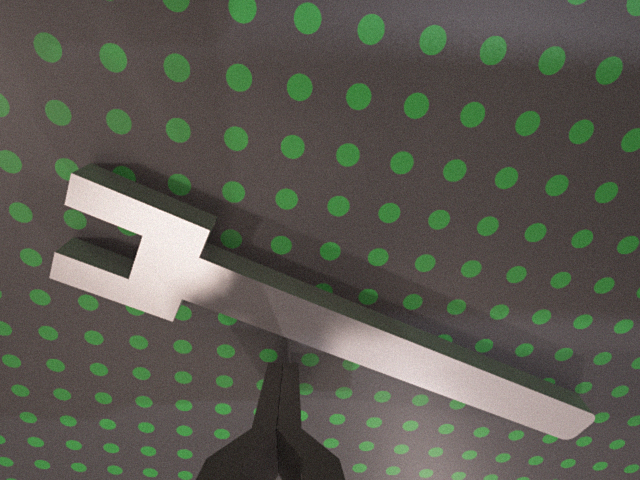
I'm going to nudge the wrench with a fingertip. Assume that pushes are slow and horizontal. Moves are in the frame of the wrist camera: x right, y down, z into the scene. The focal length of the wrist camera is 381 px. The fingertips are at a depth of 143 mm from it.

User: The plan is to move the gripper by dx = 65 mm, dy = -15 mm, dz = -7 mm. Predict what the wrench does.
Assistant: It slides, and turns counterclockwise by about 15° (seen from above).

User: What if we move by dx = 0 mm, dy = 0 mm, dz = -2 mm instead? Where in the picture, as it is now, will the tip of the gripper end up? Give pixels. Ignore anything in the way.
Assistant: [283, 388]
